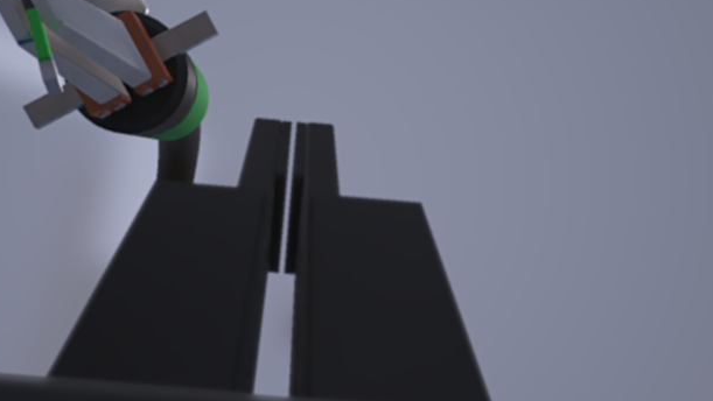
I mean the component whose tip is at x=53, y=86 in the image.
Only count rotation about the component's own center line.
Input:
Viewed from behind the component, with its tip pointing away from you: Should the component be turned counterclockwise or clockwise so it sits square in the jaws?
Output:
Clockwise
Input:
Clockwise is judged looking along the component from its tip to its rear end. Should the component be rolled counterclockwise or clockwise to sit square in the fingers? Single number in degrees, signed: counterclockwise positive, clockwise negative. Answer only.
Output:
+19
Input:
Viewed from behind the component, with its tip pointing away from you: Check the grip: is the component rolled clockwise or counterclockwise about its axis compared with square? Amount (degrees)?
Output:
Counterclockwise, 19°
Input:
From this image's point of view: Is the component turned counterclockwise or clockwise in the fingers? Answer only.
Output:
Clockwise
